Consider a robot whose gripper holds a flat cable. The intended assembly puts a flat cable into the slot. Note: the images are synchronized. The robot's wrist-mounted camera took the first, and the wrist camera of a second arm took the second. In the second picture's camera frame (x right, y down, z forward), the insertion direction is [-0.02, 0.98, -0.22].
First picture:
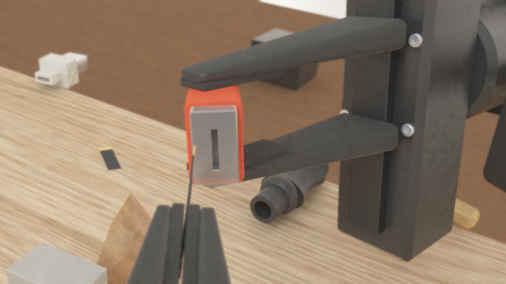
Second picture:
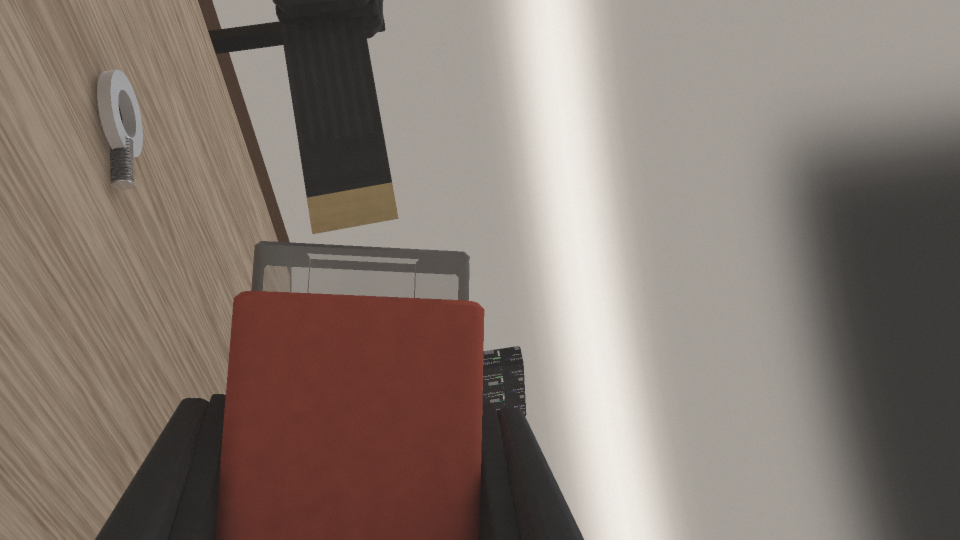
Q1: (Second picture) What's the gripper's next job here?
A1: Swing the flat cable's tail end 12 deg right and 2 deg to the near side, pivoting on its tip. Turn it 8 deg counterclockwise, as seen from its tail end. Shift the flat cable 1.0 mm right and 5.2 mm to the near side. Then slide it straight in.
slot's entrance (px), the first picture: (215, 150)
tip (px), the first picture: (193, 162)
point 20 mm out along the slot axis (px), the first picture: (214, 183)
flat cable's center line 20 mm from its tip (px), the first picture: (186, 216)
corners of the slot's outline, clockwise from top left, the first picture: (210, 130), (217, 130), (219, 169), (212, 170)
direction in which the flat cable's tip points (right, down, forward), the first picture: [-0.04, -0.51, 0.86]
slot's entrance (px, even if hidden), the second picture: (363, 258)
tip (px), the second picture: (355, 225)
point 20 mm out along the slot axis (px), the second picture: (372, 73)
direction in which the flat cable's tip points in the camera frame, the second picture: [0.19, 0.96, -0.22]
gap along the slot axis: 4.8 mm
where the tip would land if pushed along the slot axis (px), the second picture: (353, 269)
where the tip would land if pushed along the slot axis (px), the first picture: (194, 155)
